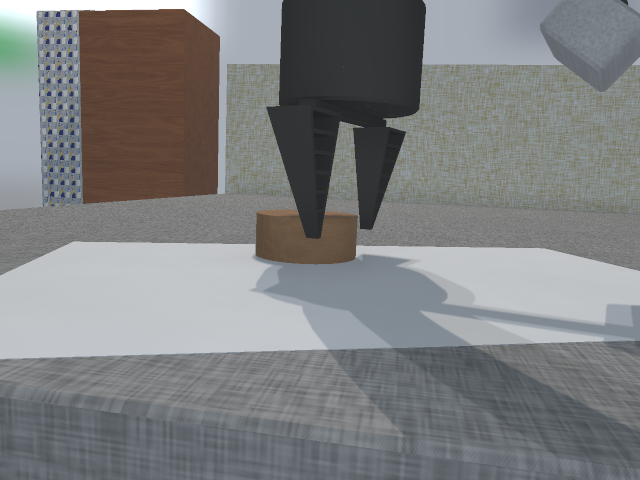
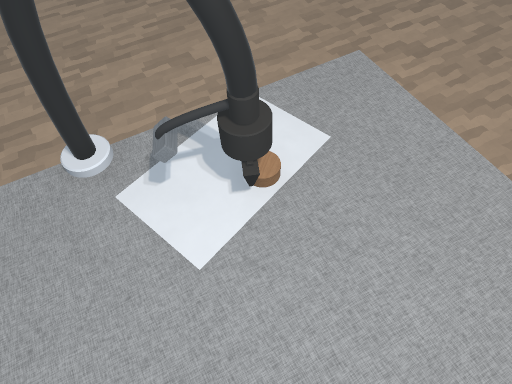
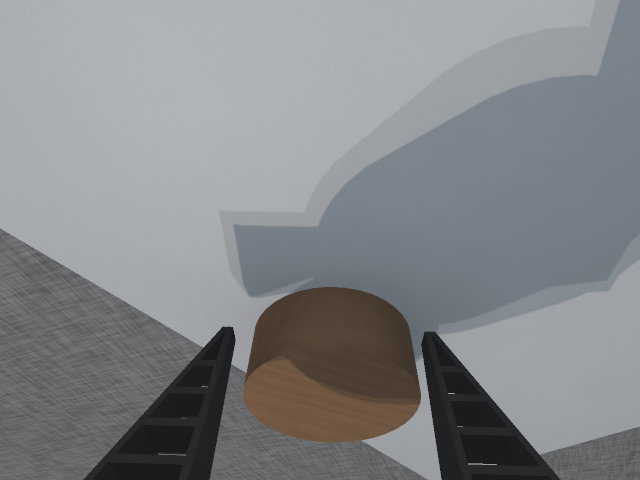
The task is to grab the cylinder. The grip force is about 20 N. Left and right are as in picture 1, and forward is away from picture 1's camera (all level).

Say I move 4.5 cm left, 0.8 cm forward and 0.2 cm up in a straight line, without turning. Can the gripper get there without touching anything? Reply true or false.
false
